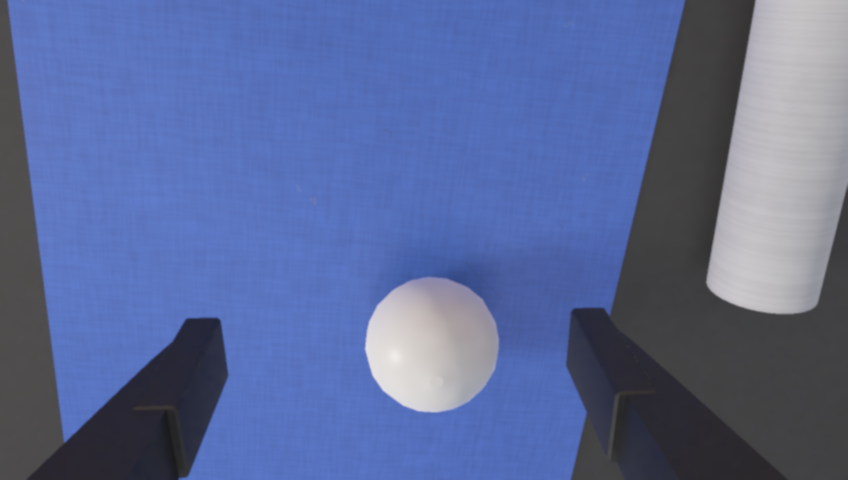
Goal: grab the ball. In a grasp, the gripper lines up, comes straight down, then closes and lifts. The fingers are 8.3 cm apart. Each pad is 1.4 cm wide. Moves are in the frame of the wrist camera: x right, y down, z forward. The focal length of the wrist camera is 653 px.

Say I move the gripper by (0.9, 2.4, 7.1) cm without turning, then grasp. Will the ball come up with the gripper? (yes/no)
no

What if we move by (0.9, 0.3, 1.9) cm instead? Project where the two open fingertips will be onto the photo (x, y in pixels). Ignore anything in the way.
(281, 348) and (587, 339)
